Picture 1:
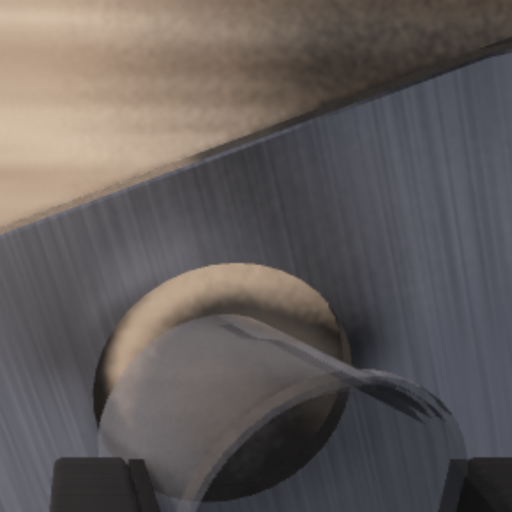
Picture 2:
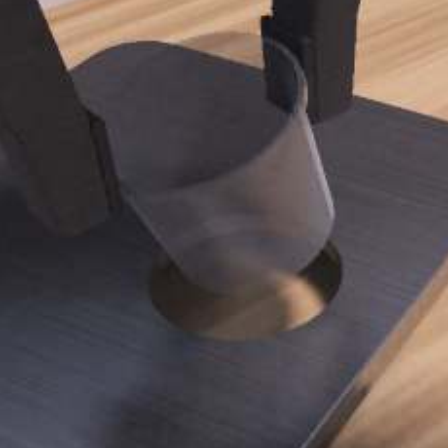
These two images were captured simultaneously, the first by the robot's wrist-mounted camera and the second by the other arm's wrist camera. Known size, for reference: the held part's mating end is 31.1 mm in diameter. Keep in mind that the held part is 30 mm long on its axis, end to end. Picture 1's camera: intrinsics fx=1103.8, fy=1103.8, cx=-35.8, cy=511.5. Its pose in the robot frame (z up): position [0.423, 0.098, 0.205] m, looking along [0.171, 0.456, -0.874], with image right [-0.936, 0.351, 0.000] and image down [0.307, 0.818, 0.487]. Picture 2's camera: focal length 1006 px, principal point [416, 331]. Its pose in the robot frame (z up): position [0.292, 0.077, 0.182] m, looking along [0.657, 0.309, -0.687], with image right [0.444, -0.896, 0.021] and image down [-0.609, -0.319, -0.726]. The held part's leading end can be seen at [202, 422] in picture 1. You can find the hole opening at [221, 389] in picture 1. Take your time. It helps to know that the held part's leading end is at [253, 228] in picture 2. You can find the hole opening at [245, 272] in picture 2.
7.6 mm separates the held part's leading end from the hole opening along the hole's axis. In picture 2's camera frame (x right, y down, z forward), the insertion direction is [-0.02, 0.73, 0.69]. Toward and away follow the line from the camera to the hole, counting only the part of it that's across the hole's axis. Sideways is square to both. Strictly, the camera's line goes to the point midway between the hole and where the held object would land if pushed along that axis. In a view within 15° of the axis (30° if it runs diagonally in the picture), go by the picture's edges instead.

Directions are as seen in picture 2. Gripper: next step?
Swing the held part's back end 14.7° to the right and 8.5° further from the camera, pivoting on its leading end. Move the held part 2.5 mm to the left and 3.6 mm nearer to the camera. Then push it straight in.
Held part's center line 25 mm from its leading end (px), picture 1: [300, 508]
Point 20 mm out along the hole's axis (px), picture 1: [253, 450]
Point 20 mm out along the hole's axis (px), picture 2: [235, 185]
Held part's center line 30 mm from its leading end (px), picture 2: [193, 109]
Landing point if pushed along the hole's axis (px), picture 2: [257, 259]
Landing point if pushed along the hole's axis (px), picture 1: [192, 400]

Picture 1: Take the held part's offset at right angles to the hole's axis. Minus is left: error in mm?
-4.3 mm

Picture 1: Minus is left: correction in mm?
4.3 mm
